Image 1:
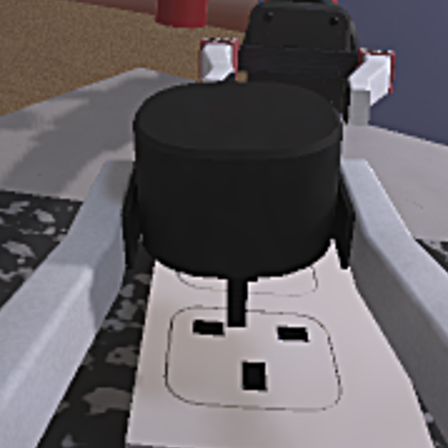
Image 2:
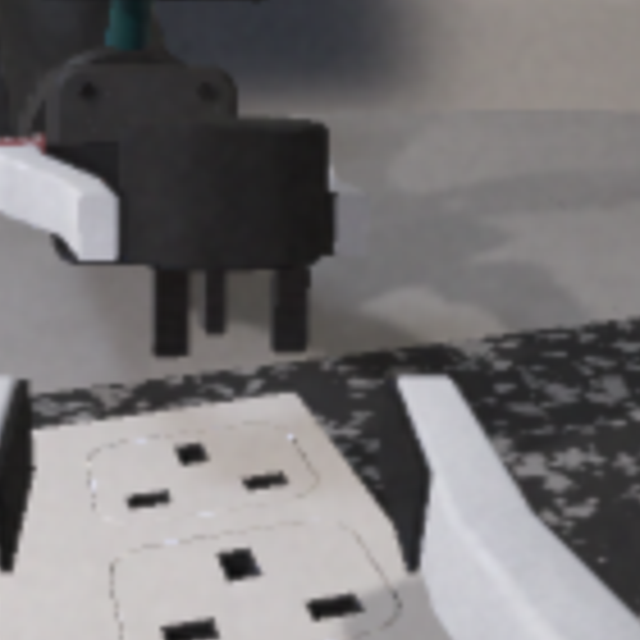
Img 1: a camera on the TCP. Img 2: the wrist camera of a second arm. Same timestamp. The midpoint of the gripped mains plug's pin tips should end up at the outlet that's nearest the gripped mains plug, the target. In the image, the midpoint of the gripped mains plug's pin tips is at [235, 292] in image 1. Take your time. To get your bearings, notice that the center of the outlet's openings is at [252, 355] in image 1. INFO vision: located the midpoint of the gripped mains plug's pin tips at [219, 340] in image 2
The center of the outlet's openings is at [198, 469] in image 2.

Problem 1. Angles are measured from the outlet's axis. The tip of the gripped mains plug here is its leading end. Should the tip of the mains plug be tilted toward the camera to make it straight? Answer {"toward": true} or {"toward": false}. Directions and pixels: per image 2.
{"toward": false}
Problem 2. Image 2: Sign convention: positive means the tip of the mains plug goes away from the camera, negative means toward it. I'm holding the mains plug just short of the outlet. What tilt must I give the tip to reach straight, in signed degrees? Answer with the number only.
4
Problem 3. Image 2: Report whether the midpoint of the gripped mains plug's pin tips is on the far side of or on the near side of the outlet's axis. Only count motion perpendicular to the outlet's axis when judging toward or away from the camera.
far side
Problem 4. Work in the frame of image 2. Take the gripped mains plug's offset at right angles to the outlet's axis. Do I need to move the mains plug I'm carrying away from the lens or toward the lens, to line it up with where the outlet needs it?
I need to move it toward the lens.
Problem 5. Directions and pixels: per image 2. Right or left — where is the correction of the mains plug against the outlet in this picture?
Left
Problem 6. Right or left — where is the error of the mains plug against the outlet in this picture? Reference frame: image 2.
Right
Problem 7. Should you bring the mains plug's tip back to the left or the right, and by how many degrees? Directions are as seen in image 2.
The right, 6°
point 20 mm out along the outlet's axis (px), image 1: [264, 290]
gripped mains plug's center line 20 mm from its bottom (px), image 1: [236, 214]
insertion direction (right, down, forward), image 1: [-0.11, 0.92, 0.38]
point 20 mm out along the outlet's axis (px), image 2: [189, 372]
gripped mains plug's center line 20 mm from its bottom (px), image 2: [221, 237]
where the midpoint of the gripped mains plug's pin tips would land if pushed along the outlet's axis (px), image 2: [228, 451]
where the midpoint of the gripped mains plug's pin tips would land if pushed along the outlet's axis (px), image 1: [223, 370]
